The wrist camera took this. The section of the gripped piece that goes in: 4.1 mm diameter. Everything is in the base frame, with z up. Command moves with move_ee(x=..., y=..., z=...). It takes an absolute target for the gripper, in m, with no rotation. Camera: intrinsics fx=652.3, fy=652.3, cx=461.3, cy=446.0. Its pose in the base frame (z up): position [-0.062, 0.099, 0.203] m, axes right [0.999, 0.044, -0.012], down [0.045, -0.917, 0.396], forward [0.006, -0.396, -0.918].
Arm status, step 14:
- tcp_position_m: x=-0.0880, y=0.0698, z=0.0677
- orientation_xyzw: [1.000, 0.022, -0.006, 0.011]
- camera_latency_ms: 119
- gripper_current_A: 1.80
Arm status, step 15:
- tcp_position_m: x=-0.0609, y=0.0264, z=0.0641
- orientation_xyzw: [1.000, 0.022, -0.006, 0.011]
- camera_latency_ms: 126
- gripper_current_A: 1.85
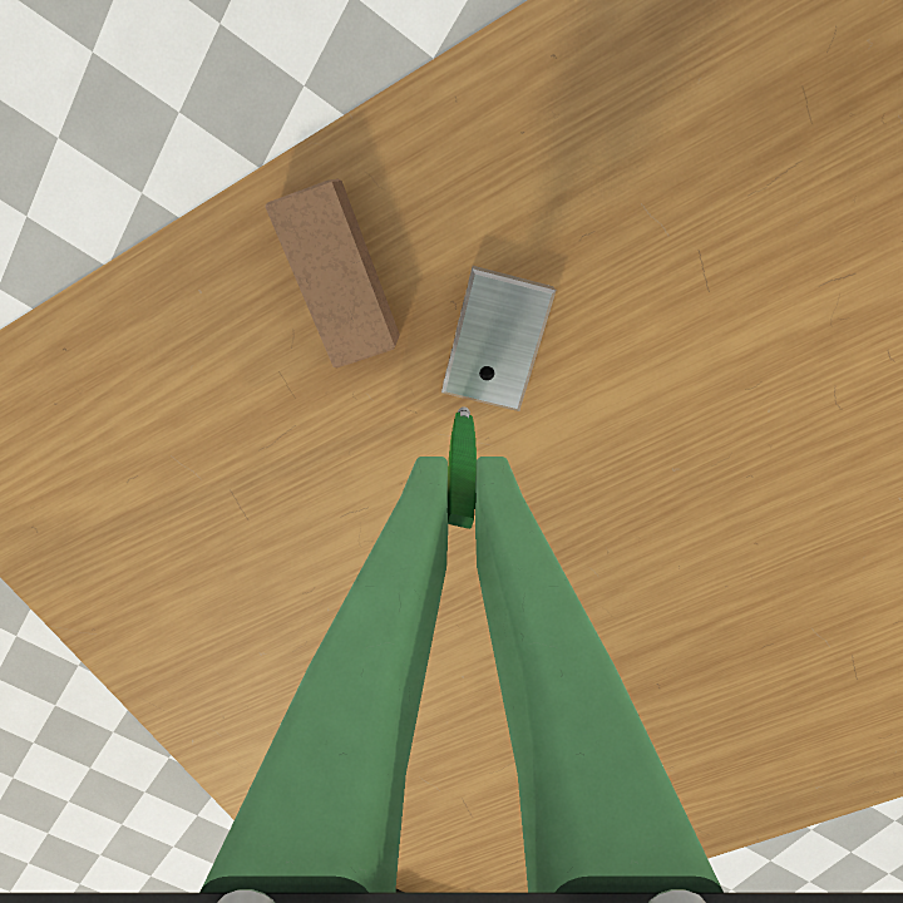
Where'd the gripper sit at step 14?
x=-0.0880, y=0.0698, z=0.0677
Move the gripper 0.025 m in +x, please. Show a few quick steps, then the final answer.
Now at x=-0.0609, y=0.0264, z=0.0641
Move by x=0.0250, y=0.0000, z=0.0000
x: -0.0609 + 0.0250 = -0.0359
y: 0.0264 + 0.0000 = 0.0264
z: 0.0641 + 0.0000 = 0.0641
=> move_ee(x=-0.0359, y=0.0264, z=0.0641)
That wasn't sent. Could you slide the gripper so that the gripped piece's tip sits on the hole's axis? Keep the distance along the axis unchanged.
move_ee(x=-0.0543, y=0.0396, z=0.0641)
